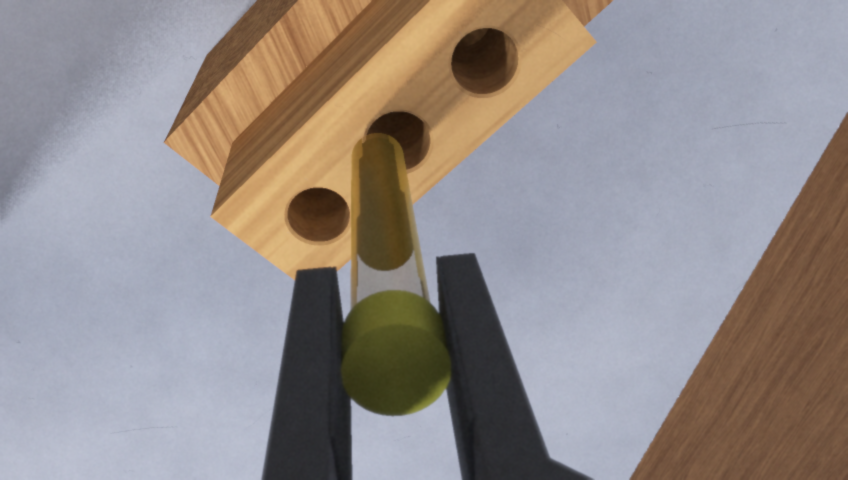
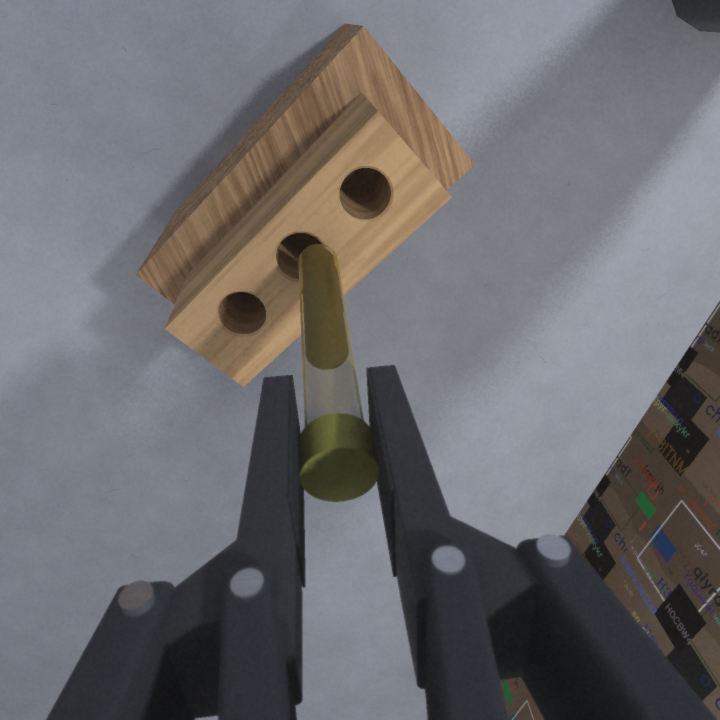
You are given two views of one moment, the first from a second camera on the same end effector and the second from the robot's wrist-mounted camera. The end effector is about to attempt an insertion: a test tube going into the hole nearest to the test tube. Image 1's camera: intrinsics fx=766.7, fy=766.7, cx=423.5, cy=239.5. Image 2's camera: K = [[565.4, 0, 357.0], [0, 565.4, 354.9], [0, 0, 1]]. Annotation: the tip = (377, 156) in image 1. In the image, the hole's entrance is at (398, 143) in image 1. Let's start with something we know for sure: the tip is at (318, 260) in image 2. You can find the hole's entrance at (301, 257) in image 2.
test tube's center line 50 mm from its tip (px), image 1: (384, 234)
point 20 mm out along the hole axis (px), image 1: (403, 174)
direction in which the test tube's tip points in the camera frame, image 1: [-0.08, -0.43, 0.90]
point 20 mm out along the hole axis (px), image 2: (301, 279)
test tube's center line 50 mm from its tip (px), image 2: (326, 341)
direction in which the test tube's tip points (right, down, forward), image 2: [-0.10, -0.59, 0.80]
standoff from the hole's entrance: 6.4 mm
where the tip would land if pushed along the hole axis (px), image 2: (317, 254)
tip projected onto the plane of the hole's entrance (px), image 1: (376, 147)

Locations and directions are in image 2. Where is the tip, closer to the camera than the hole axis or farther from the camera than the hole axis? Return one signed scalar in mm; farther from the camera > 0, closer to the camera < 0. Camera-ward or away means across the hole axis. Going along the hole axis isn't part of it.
-0.9

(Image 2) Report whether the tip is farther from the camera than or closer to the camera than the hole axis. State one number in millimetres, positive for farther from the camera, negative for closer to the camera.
-0.9

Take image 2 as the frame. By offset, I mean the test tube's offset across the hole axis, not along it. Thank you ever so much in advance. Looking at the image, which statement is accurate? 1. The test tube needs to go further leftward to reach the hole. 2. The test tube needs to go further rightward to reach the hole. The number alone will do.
1

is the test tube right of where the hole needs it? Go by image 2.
yes

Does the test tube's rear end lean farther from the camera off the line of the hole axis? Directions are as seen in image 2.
yes

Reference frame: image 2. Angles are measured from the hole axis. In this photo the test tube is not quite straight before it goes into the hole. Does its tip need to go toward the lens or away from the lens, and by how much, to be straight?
Away from the lens, 5.6°

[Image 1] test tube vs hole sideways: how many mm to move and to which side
6.1 mm, right

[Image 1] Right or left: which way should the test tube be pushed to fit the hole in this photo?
It should be pushed to the right.
